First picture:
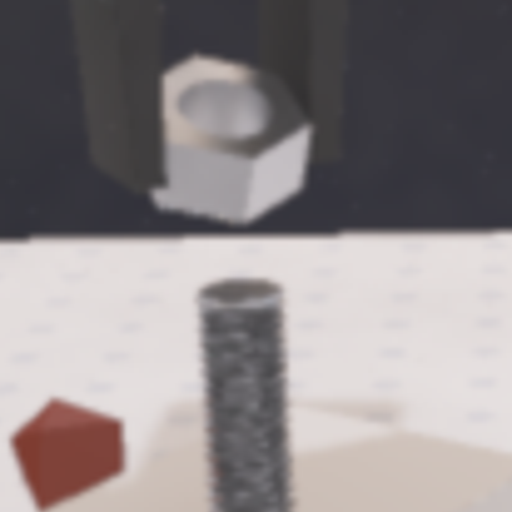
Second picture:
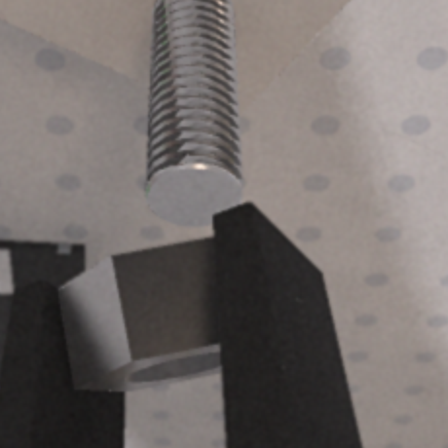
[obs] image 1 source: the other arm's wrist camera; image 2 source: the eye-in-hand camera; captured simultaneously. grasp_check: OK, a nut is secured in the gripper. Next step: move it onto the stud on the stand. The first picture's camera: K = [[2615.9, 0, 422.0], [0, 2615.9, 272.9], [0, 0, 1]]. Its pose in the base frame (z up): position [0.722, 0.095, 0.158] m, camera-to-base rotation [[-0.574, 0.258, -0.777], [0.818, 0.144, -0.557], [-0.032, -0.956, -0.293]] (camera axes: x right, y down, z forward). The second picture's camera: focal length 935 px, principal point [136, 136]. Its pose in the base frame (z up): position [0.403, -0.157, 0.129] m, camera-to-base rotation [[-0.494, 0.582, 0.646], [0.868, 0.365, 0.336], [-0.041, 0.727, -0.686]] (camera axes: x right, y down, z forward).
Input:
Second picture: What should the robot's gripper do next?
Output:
Tilt the nut's tail end 12.9 degrees to the left and 21.0 degrees toward the viewer, pivoting on its leading end. Move the nut 3.2 mm to the right and 5.9 mm away from the viewer. Then push it straight on.
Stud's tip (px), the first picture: [239, 289]
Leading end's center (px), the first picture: [215, 171]
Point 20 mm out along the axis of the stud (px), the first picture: [231, 138]
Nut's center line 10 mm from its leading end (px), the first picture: [224, 109]
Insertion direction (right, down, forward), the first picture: [0.03, 0.96, 0.29]
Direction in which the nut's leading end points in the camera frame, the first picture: [-0.17, 0.77, 0.62]
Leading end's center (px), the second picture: [163, 268]
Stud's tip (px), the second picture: [193, 198]
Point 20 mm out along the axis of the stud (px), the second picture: [194, 348]
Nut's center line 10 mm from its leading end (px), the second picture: [184, 365]
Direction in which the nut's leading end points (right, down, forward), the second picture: [-0.19, -0.90, 0.38]
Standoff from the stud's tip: 14.2 mm
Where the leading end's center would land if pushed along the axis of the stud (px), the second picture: [166, 165]
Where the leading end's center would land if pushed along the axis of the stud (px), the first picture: [221, 276]
